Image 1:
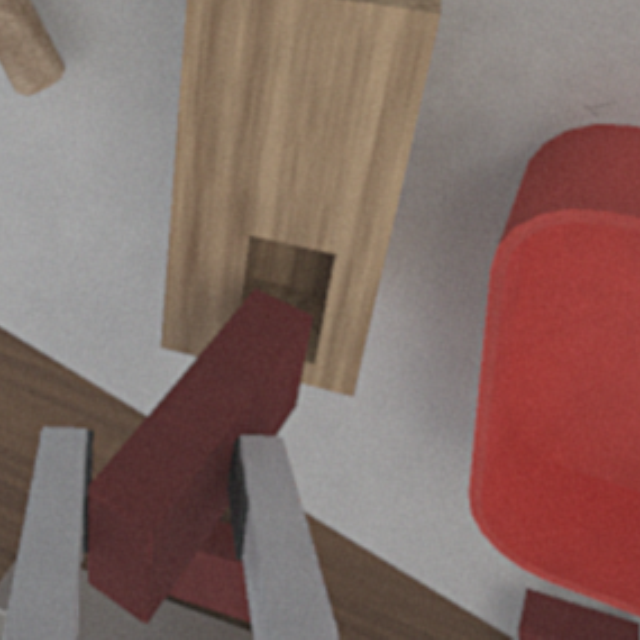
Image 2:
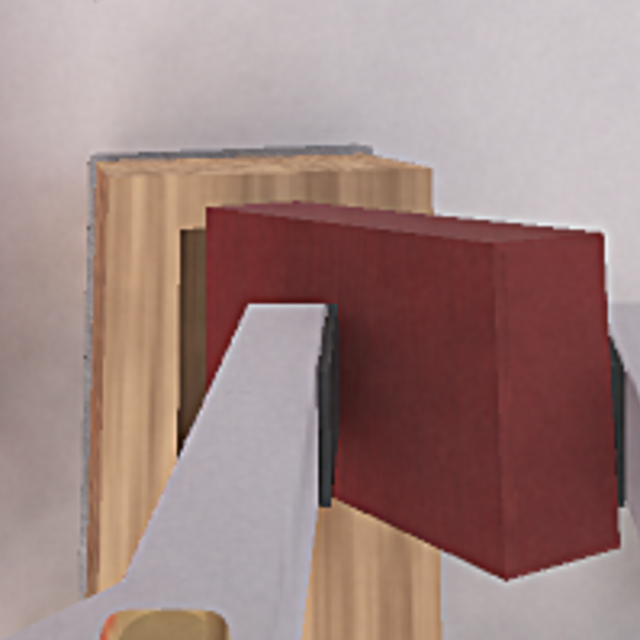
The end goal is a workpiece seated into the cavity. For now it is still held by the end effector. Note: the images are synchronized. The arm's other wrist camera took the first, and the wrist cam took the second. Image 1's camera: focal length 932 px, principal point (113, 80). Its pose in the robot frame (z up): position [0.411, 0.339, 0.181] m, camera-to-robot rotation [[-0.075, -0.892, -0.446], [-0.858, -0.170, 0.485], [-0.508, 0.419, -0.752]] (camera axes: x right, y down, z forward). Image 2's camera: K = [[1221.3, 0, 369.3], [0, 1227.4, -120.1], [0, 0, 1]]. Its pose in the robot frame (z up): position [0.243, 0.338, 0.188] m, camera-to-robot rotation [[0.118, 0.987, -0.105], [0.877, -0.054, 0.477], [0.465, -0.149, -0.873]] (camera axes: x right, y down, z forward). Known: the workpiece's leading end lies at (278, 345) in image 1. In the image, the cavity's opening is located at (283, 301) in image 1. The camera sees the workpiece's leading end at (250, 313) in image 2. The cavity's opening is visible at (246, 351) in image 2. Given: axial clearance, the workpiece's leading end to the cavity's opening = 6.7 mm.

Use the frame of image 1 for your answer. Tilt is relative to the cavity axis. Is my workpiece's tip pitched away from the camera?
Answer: No.
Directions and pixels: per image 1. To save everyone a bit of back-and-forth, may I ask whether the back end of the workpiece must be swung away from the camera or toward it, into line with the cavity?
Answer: Toward
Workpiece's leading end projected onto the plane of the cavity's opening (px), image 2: (241, 303)
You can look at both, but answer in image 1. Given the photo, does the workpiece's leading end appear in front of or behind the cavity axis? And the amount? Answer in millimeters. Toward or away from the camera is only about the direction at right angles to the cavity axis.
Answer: Behind, 6 mm
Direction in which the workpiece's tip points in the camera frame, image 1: [0.59, -0.41, 0.70]
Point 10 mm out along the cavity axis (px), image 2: (260, 368)
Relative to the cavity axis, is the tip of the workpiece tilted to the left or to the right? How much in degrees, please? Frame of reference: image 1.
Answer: Right, 18°
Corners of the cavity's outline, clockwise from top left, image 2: (180, 229), (312, 223), (313, 473), (176, 486)
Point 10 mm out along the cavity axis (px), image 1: (275, 335)
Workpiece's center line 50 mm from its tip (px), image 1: (137, 531)
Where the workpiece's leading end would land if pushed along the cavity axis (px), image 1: (283, 323)
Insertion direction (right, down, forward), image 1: [0.30, -0.47, 0.83]
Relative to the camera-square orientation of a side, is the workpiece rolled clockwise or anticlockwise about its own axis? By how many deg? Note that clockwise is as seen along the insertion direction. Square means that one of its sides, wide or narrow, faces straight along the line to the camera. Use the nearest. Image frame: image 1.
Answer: Anticlockwise, 19°
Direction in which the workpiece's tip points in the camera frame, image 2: [-0.54, 0.16, 0.82]
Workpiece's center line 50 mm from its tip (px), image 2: (516, 385)
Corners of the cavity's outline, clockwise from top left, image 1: (249, 235), (336, 254), (315, 364), (235, 344)
